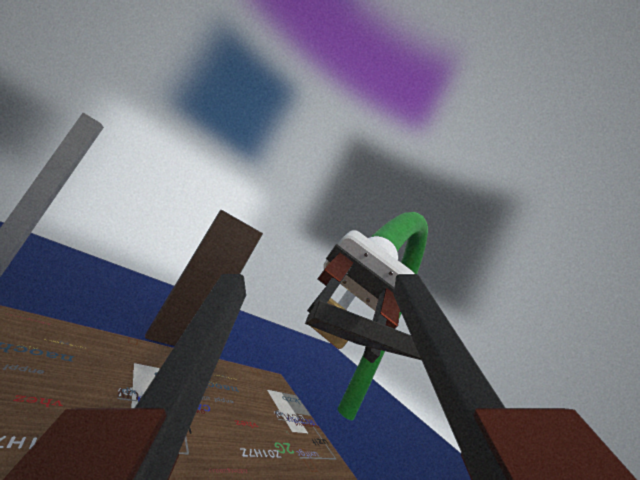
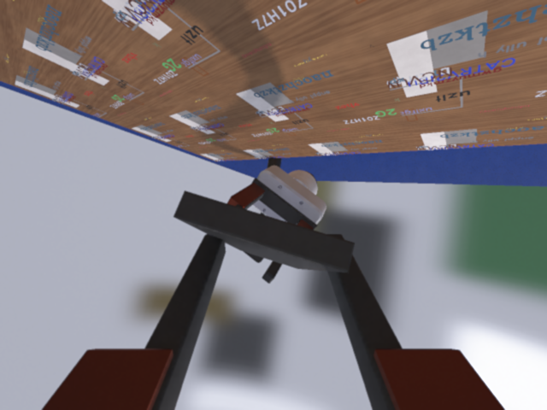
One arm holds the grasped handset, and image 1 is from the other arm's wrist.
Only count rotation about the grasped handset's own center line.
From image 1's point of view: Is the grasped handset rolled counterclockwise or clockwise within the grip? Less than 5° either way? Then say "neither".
Counterclockwise
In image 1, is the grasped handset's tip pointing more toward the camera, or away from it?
Toward
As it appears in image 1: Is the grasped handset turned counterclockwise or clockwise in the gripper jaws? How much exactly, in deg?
Counterclockwise, 17°
